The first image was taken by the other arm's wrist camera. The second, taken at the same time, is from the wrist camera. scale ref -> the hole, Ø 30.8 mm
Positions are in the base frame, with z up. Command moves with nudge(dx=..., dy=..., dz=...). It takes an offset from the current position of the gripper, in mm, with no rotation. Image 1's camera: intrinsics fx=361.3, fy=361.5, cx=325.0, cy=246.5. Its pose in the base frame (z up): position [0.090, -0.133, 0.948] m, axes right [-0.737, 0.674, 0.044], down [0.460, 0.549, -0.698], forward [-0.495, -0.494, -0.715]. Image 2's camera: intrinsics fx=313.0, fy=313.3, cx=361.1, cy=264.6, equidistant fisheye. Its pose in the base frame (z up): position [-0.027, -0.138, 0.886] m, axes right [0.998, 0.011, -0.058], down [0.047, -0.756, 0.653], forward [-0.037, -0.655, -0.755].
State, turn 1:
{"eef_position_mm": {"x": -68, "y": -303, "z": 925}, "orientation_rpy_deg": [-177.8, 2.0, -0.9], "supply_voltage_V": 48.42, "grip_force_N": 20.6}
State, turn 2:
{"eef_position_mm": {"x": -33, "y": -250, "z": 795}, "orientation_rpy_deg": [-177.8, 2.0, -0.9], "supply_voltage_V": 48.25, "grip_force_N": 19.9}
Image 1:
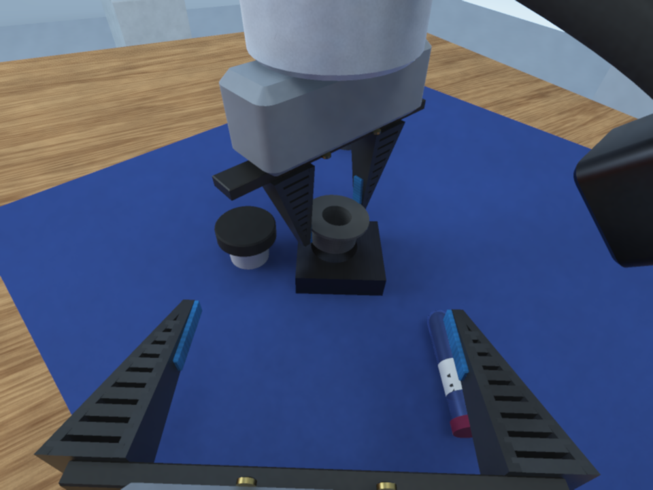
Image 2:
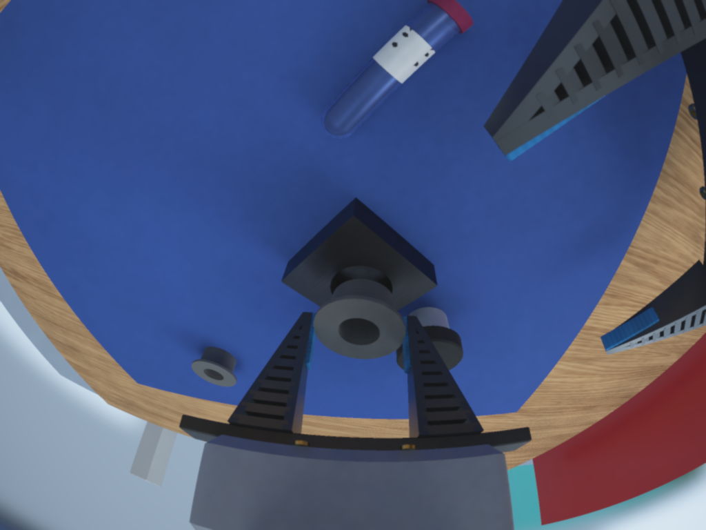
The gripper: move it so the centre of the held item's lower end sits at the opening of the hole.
nudge(dx=-1, dy=0, dz=-8)
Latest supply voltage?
48.25 V
